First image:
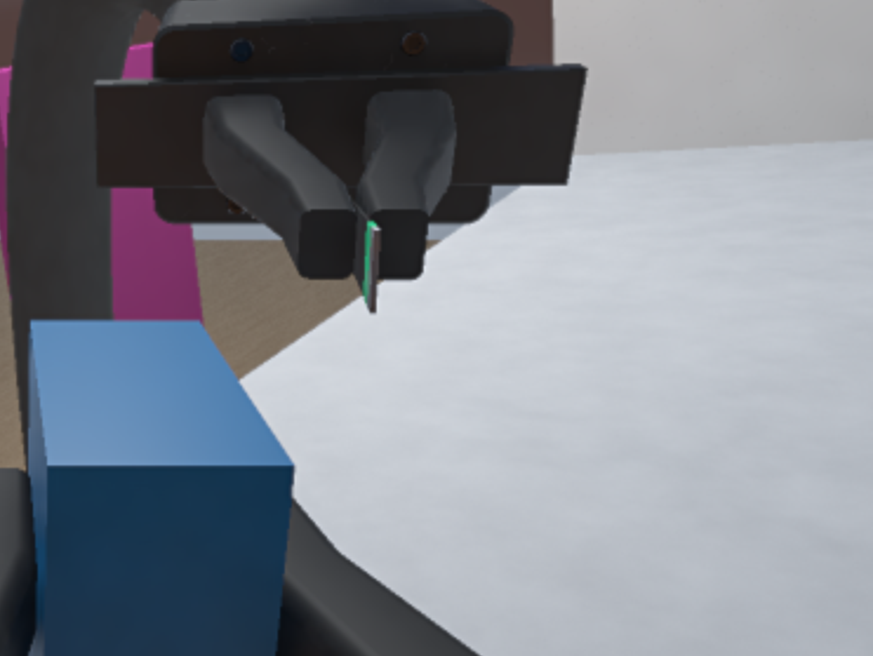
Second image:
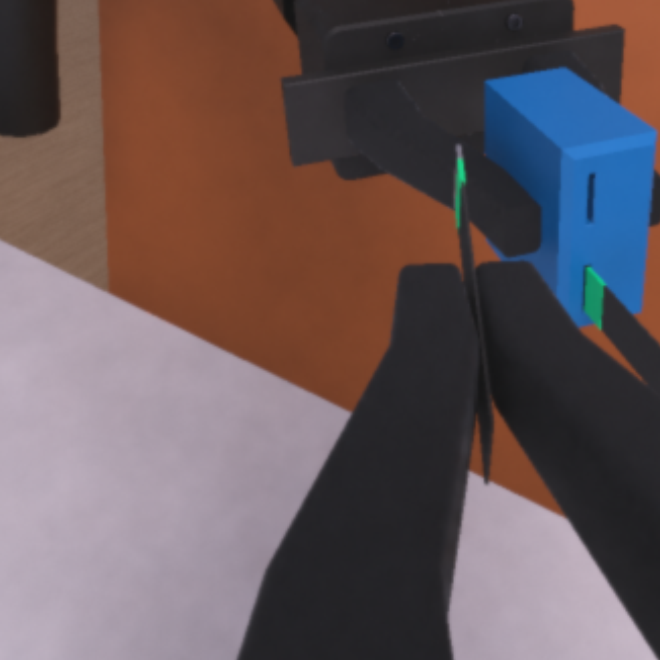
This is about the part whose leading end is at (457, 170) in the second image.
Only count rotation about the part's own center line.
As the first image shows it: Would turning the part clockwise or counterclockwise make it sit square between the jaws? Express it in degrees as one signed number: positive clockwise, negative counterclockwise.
0
